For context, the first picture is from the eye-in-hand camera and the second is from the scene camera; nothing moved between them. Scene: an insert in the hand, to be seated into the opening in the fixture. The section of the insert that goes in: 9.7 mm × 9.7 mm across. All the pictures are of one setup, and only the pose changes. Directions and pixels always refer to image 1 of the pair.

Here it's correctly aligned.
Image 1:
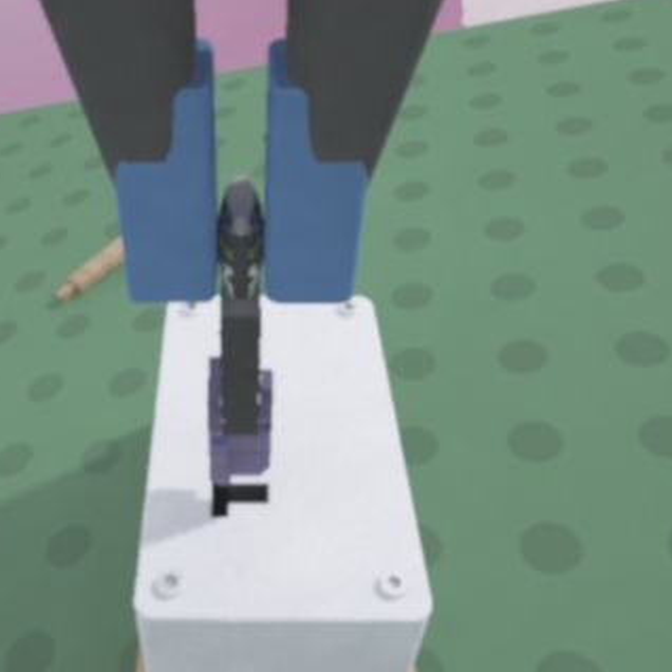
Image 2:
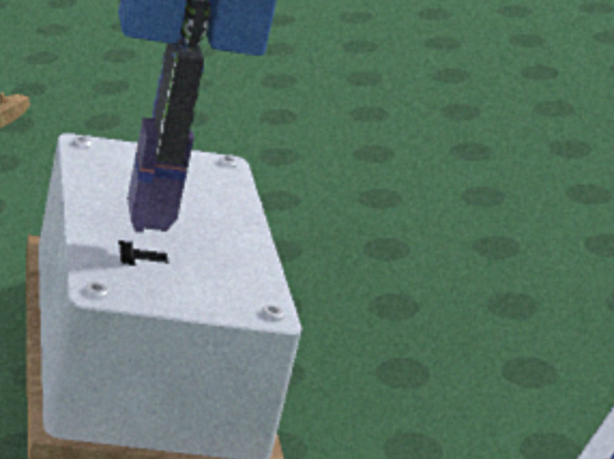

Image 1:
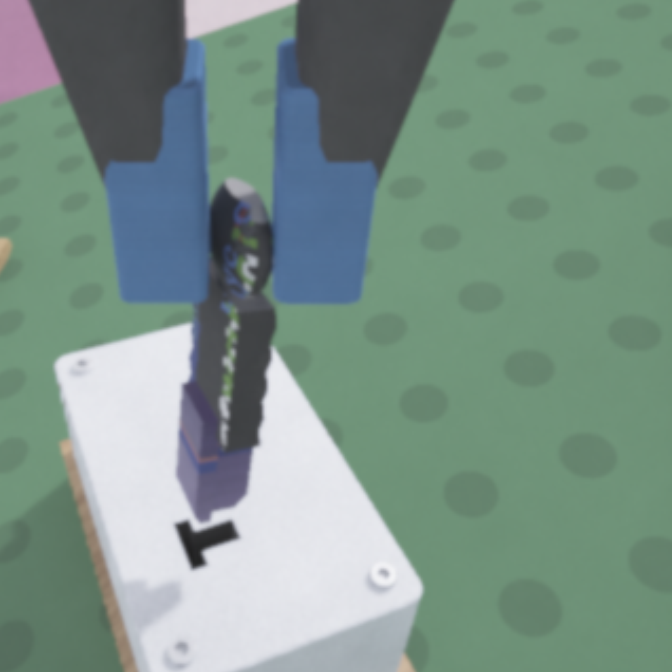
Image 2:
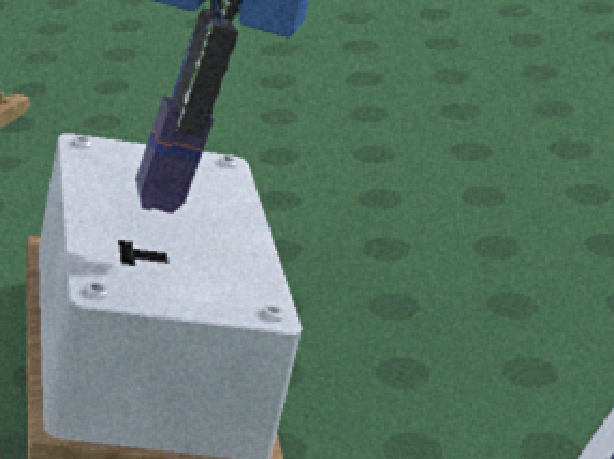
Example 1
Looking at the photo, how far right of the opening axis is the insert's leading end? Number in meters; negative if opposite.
0.0007
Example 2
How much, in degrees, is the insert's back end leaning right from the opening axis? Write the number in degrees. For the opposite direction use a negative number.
5.8
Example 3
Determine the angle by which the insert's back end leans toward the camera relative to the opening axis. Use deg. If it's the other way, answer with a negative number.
-10.0
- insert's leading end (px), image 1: [212, 505]
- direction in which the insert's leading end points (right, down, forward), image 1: [-0.09, 0.85, 0.52]
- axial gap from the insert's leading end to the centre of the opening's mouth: 0.0120 m

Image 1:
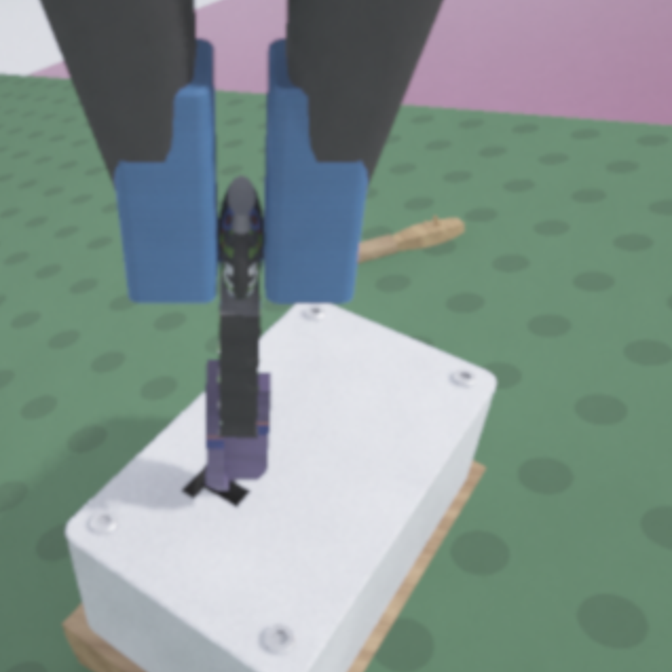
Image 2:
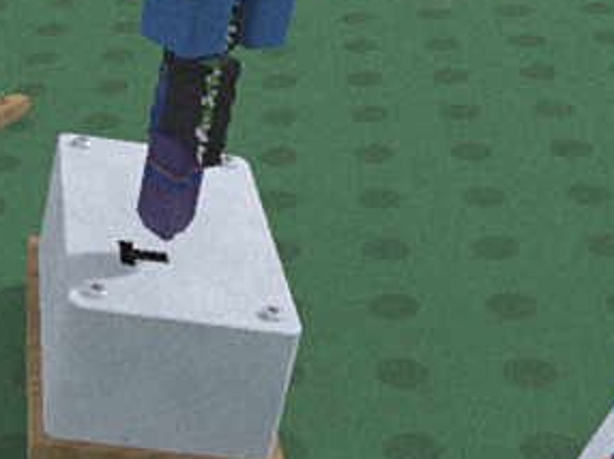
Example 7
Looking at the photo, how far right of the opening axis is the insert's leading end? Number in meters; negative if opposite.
0.0028
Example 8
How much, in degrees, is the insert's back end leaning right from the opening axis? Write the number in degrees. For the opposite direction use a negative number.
0.5
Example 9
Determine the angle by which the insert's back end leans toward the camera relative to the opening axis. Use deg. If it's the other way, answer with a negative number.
-0.9
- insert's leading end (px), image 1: [237, 474]
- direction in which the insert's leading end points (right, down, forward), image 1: [-0.01, 0.76, 0.65]
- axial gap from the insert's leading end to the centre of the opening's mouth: 0.0060 m

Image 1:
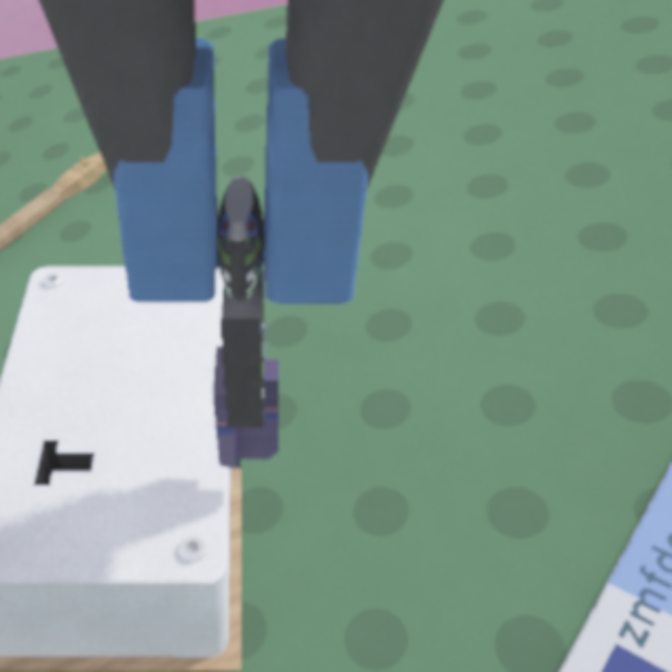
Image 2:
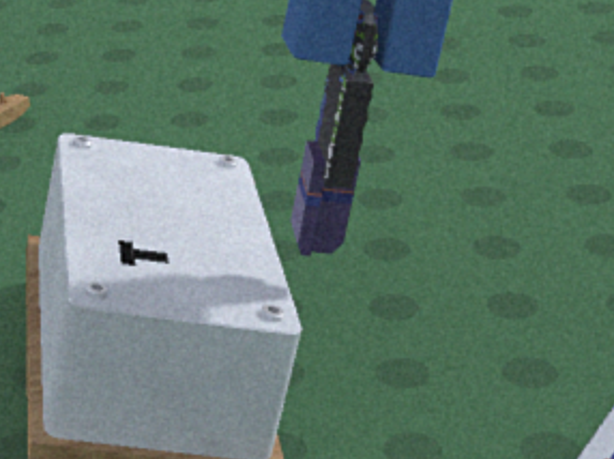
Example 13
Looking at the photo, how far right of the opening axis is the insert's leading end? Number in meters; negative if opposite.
0.0319
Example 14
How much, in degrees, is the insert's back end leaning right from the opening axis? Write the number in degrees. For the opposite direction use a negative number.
-2.1
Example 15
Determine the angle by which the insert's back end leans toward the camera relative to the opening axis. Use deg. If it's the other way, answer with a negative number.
0.4
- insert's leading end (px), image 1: [249, 452]
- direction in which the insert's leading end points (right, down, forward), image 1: [0.04, 0.69, 0.72]
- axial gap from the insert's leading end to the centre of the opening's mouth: 0.0083 m

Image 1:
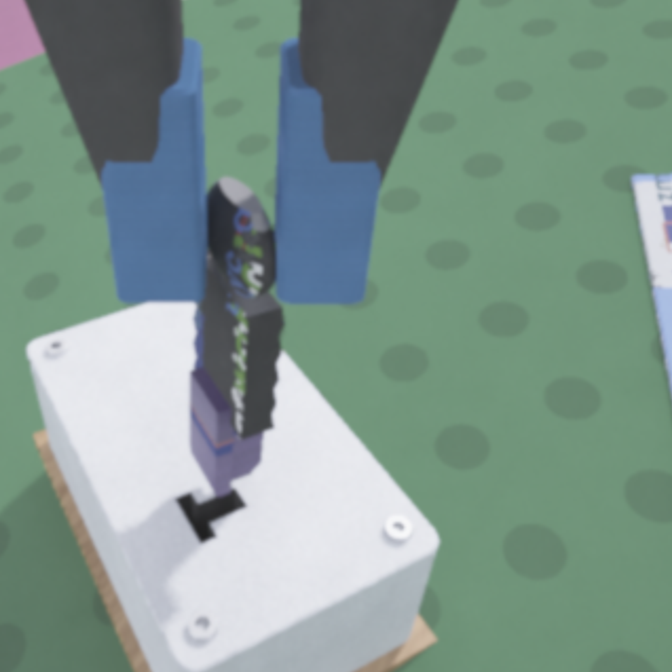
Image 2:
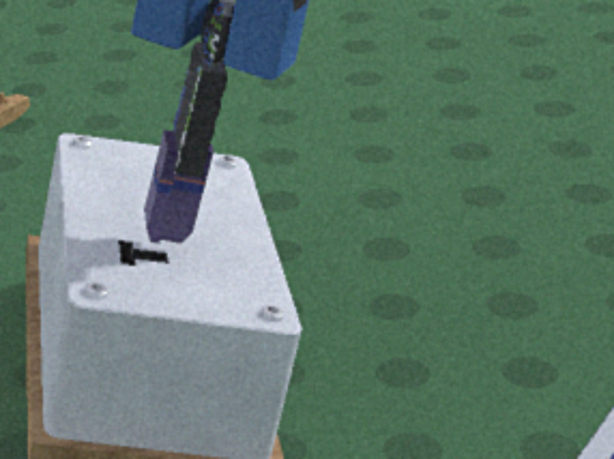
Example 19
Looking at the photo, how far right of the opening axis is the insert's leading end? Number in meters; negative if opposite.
0.0024
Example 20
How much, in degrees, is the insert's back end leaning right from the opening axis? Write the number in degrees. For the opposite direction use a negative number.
2.2
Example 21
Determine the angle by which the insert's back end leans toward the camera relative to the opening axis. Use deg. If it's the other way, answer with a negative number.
-1.6
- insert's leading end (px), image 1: [228, 475]
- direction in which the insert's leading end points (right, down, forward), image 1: [-0.03, 0.77, 0.64]
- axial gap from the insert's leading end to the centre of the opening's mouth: 0.0030 m

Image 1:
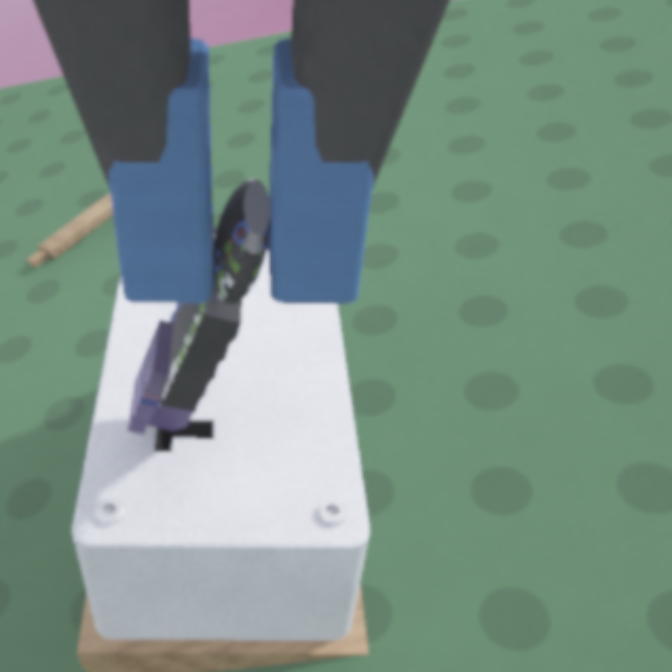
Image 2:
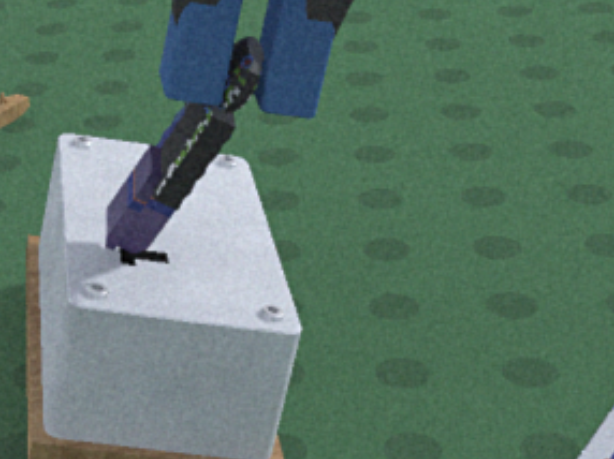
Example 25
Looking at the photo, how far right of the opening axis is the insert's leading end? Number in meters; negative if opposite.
-0.0051
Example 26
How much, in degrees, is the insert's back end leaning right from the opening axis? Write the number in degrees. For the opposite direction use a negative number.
16.8
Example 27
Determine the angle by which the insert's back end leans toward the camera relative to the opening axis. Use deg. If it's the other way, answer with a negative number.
13.8
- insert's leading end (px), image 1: [154, 420]
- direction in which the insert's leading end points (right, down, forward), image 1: [-0.31, 0.57, 0.76]
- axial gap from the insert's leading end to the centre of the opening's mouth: 0.0018 m
